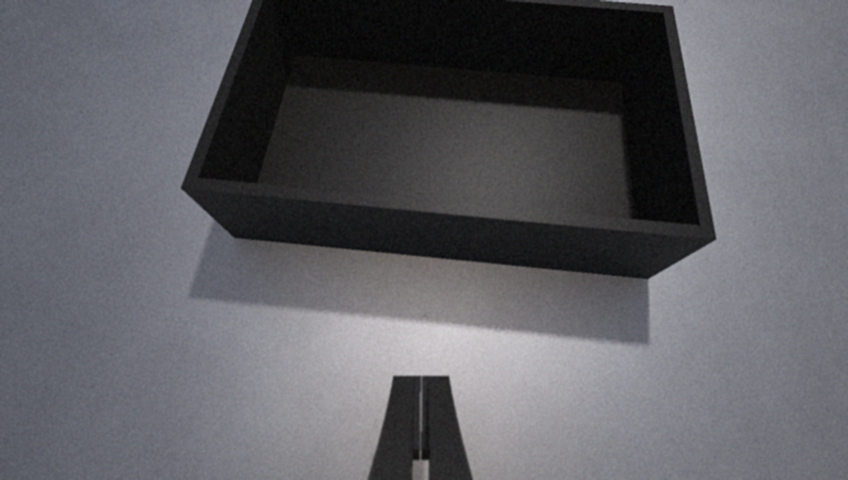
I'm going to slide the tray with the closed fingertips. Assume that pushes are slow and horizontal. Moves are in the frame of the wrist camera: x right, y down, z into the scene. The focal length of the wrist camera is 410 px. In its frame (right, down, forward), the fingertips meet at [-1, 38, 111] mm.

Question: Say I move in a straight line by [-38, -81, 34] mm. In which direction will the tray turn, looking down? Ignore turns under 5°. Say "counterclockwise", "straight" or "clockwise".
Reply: clockwise

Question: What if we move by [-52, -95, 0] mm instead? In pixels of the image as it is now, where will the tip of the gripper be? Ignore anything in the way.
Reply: [229, 31]

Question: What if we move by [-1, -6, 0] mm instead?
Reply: [418, 357]

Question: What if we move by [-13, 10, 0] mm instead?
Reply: [373, 417]

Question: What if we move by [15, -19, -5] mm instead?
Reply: [479, 313]

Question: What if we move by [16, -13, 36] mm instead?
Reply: [465, 310]
